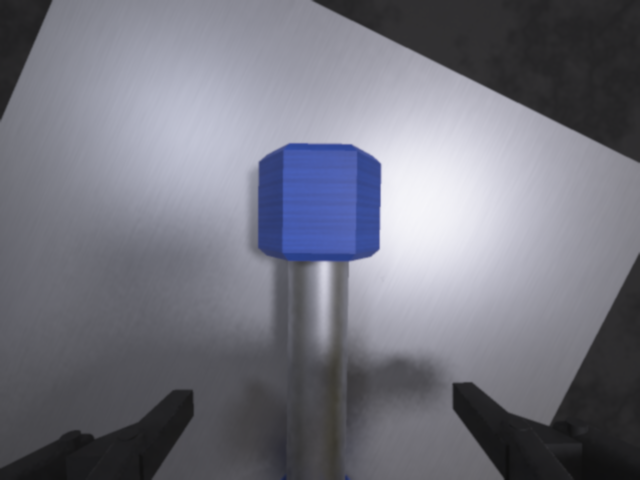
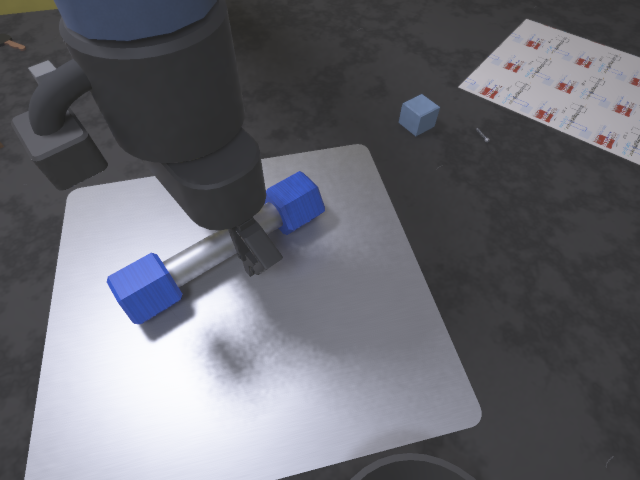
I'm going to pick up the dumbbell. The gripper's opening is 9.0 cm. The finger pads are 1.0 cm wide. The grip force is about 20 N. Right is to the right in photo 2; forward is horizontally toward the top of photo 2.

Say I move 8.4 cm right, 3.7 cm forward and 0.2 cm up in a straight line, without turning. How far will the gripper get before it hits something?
All the way
